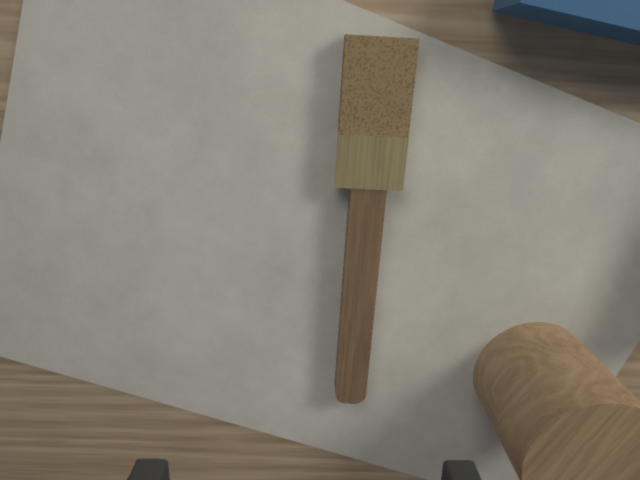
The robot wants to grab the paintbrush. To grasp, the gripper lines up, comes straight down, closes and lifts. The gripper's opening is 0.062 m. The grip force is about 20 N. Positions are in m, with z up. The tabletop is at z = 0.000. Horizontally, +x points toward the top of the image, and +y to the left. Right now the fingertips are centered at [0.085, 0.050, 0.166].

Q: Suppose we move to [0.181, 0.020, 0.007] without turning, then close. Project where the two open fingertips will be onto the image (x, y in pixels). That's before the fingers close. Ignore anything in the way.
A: [306, 46] and [439, 49]

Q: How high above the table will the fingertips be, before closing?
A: 0.007 m

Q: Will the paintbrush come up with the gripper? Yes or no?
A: Yes

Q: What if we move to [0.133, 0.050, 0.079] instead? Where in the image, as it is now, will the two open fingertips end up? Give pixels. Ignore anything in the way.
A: [221, 179] and [393, 182]

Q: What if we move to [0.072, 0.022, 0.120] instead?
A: [298, 392] and [489, 394]

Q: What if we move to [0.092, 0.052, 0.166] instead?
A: [160, 444] and [437, 445]

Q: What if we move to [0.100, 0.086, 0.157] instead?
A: [19, 394] and [285, 396]

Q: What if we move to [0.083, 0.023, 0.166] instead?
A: [292, 477] and [559, 478]
